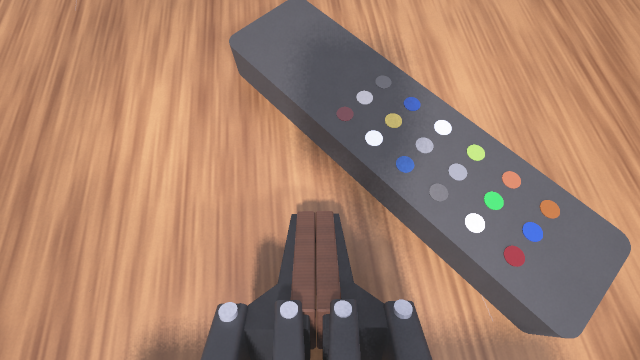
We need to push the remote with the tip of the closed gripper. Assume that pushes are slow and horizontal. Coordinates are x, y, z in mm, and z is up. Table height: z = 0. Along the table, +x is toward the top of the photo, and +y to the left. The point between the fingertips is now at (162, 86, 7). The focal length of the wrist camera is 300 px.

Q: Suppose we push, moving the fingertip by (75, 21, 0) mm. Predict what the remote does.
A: It slides, and turns clockwise by about 10° (seen from above).

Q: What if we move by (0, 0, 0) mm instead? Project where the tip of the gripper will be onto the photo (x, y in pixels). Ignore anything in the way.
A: (314, 228)

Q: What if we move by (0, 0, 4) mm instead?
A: (315, 226)

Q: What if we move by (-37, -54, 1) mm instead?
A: (473, 336)

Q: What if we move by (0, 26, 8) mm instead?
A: (244, 223)

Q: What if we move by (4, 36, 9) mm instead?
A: (217, 211)

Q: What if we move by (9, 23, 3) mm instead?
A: (257, 204)
